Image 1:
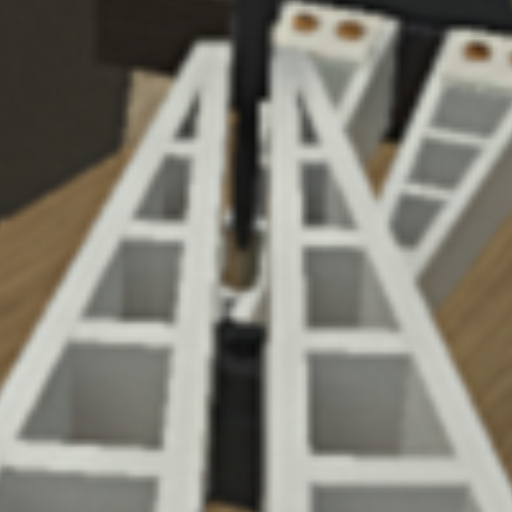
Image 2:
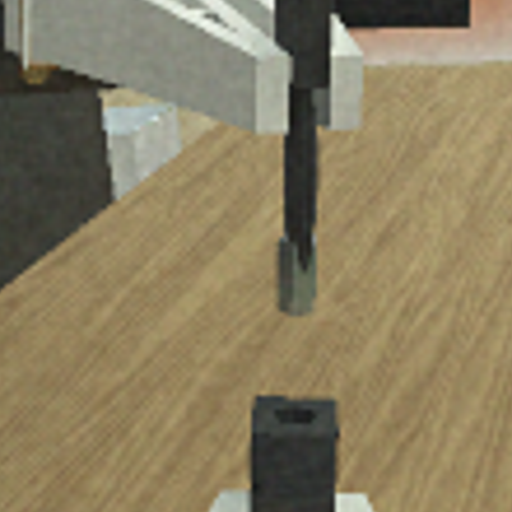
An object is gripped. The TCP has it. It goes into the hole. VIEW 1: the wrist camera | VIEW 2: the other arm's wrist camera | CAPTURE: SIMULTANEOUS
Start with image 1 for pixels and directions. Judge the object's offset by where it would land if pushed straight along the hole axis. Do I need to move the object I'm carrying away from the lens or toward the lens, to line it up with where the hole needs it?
I need to move it away from the lens.

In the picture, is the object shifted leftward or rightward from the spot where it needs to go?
It's shifted leftward.

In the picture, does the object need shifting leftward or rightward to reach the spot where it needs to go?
It needs shifting rightward.

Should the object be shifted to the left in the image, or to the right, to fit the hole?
It should be shifted to the right.
